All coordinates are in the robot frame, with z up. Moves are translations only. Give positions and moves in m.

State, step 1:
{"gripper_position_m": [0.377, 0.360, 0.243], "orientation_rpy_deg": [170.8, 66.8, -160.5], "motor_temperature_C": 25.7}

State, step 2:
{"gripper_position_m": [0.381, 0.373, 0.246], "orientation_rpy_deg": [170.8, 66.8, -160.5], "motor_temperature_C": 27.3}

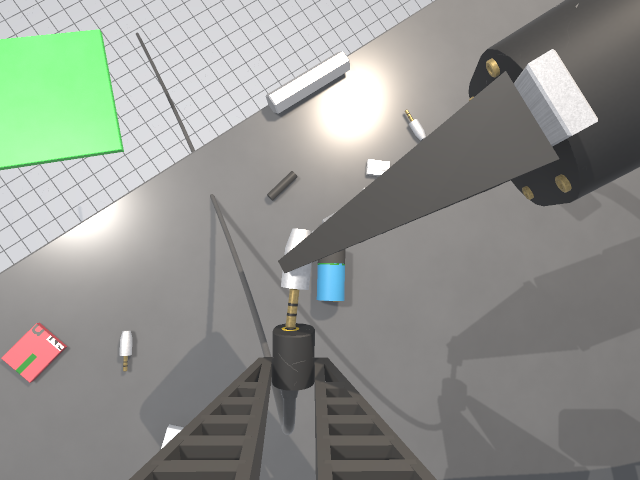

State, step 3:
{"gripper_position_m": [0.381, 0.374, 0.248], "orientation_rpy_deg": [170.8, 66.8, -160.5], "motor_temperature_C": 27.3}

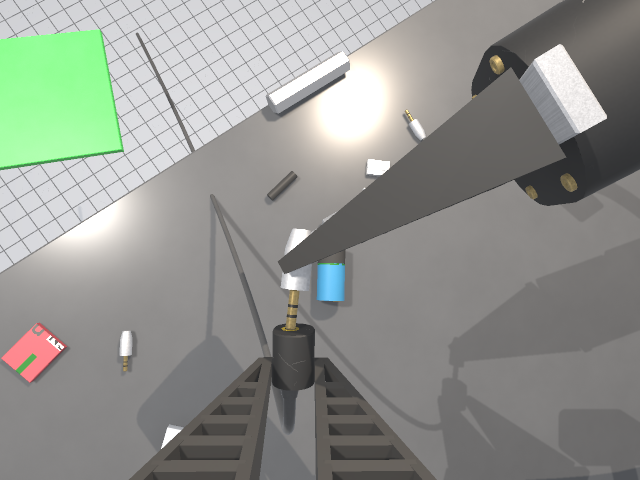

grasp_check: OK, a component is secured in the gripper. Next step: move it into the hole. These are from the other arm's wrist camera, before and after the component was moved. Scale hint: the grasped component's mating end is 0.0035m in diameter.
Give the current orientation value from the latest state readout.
[170.8, 66.8, -160.5]

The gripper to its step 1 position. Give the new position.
[0.377, 0.360, 0.243]
